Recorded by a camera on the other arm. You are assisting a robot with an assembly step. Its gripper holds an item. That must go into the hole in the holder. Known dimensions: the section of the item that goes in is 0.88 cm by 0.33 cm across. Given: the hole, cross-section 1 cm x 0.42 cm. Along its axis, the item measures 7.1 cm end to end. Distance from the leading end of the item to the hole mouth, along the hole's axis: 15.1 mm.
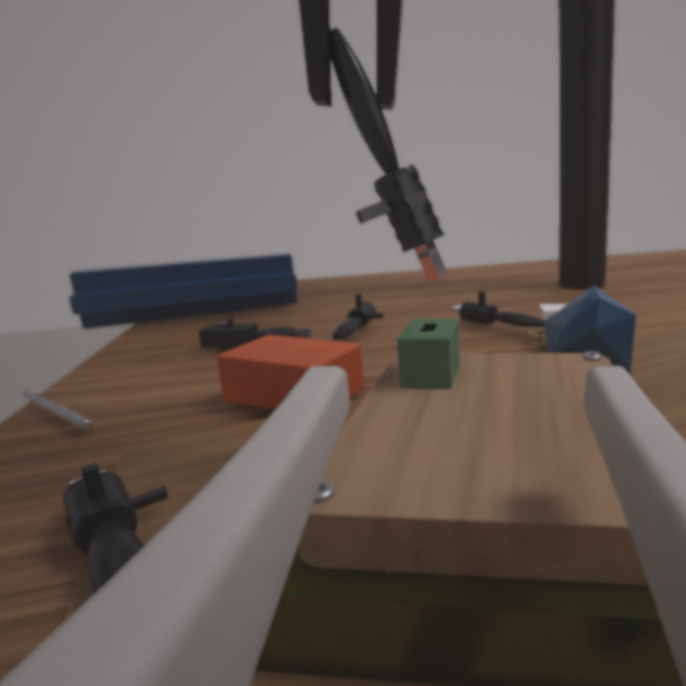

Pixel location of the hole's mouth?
(429, 327)
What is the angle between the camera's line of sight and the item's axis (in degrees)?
84.4°
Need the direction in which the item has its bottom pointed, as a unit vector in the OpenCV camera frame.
[0.39, 0.90, 0.21]
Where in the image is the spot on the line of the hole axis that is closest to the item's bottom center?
(426, 278)
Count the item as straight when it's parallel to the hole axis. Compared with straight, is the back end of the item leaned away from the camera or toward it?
Away from the camera
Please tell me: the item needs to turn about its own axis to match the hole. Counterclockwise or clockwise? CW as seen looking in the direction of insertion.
Clockwise
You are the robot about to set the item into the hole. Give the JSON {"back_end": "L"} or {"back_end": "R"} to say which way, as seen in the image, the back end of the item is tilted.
{"back_end": "L"}
